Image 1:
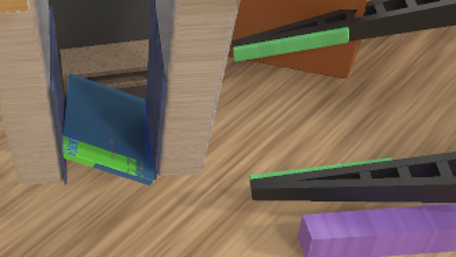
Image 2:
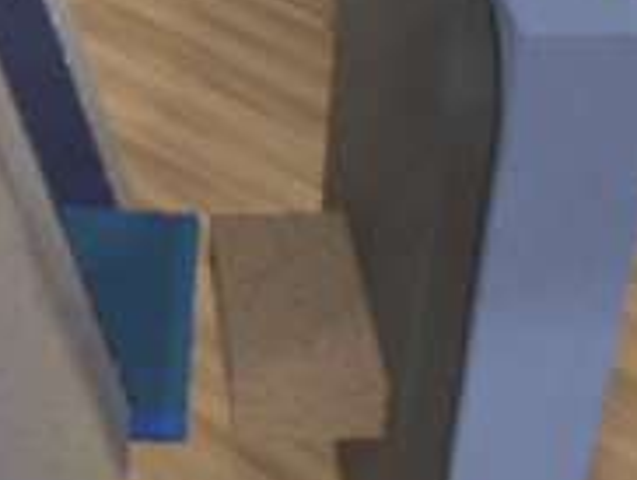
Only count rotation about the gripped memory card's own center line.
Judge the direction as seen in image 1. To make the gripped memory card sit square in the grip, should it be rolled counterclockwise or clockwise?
counterclockwise
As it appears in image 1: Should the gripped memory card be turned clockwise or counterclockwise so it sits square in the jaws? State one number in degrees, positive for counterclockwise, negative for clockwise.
+25
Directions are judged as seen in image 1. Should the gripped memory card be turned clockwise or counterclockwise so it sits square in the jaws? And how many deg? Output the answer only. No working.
counterclockwise, 25°
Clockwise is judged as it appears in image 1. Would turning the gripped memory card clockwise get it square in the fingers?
no
